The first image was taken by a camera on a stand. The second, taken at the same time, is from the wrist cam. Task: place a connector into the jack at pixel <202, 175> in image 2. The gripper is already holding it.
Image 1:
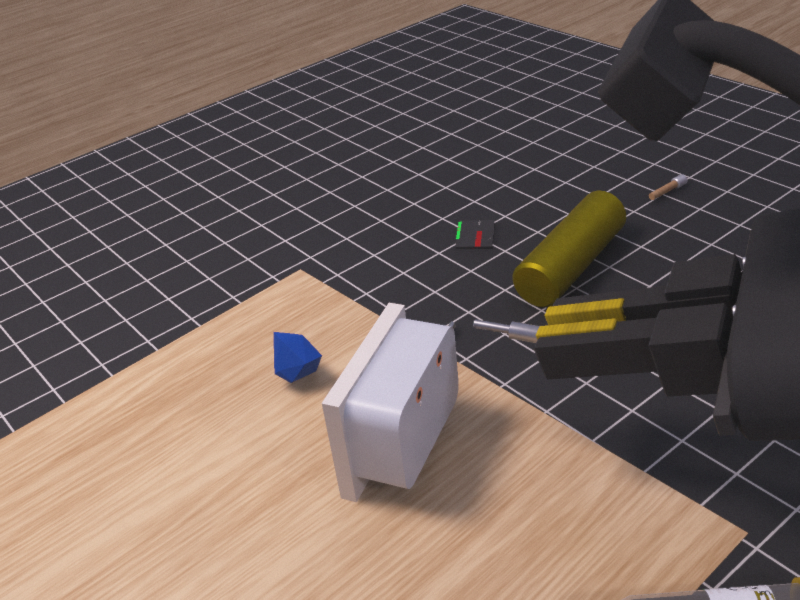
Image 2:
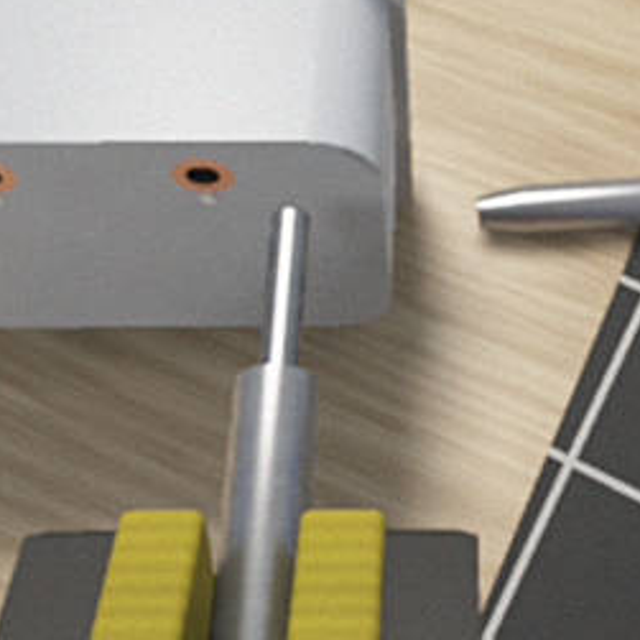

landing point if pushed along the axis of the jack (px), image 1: (446, 318)
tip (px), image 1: (473, 323)
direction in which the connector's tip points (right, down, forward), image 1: [-0.92, -0.16, 0.36]
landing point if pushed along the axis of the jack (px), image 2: (300, 106)
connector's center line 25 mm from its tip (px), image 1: (526, 332)
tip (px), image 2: (291, 213)
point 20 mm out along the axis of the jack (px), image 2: (180, 333)
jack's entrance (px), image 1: (439, 359)
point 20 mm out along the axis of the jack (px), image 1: (480, 366)
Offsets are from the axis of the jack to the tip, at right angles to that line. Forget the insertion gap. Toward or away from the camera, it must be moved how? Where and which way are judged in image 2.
Away from the camera
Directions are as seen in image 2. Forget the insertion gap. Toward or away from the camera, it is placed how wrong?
Too much toward the camera
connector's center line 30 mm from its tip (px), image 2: (266, 512)
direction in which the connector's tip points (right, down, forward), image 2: [-0.01, -0.79, 0.61]
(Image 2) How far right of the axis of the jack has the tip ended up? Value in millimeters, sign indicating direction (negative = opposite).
10.1
